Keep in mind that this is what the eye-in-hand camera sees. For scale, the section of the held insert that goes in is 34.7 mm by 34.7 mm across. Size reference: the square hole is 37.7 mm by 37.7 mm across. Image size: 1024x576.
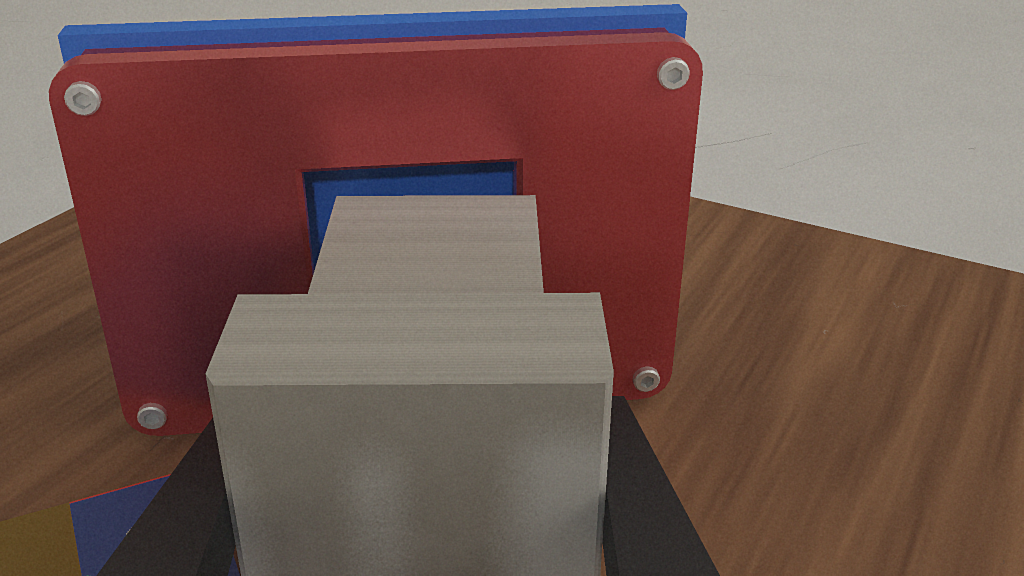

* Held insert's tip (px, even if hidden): (439,278)
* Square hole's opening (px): (415,262)
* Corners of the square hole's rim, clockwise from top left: (301,174), (517,163), (516,340), (320,353)
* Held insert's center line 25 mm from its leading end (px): (432,354)
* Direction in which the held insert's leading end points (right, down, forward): [-0.01, -0.51, 0.86]
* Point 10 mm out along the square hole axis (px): (418,290)
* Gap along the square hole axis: 2.2 mm
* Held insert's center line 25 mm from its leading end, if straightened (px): (450,355)
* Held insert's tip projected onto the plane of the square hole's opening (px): (438,272)
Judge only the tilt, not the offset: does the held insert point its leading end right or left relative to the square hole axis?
Right
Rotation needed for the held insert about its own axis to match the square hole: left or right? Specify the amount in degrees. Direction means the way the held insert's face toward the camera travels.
0.0 degrees
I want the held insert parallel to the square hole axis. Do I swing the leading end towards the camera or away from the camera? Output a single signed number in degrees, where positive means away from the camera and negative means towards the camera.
-1.1
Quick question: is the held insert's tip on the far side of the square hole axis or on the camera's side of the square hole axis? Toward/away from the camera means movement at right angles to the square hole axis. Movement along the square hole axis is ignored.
Far side
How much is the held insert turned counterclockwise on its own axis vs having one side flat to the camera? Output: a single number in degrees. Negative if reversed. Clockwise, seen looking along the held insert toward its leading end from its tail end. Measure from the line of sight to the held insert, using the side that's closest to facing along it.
+6.0
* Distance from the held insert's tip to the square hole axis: 4.9 mm
